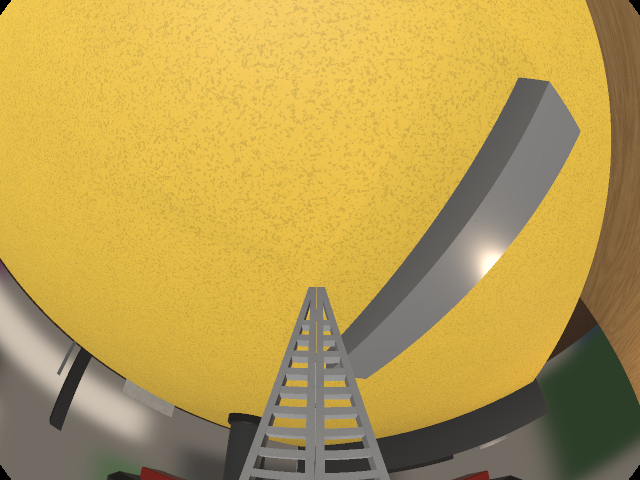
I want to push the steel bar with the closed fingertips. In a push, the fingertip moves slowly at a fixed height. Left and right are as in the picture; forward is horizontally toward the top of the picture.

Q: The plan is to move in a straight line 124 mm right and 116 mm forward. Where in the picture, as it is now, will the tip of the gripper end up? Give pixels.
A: [546, 118]

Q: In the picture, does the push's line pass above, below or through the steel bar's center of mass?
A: Above it

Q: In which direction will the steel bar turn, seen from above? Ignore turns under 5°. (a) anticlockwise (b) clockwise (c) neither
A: b

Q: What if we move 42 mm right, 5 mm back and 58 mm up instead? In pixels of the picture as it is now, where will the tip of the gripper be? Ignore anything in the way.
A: [402, 377]
